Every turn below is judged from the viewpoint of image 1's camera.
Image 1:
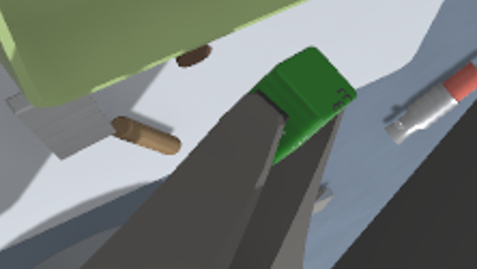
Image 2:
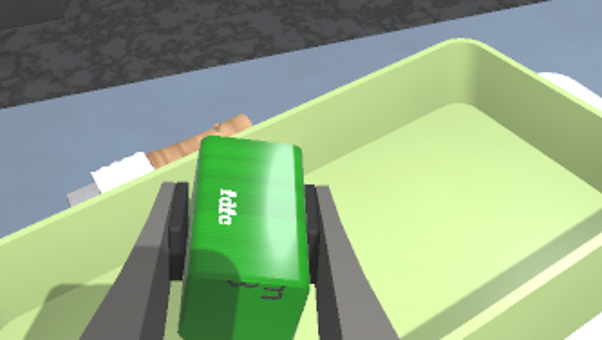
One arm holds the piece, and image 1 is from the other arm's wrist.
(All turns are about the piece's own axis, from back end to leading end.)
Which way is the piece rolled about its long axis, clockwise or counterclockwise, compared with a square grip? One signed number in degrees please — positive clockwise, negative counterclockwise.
-7.6
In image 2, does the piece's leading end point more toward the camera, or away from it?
Away
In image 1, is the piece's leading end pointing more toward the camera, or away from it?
Toward
